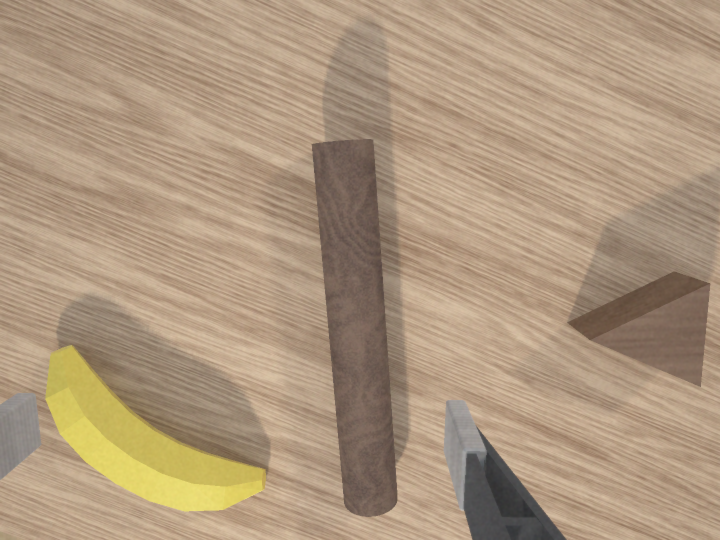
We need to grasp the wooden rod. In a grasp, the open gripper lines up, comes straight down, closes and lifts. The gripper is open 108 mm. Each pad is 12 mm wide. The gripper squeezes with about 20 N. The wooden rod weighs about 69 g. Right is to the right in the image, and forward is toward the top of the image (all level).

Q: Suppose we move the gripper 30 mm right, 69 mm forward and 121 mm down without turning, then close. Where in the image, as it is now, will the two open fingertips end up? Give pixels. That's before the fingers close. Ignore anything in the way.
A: [243, 160] and [473, 163]

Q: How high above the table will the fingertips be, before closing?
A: 10 mm

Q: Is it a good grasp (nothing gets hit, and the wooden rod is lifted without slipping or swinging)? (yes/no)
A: yes
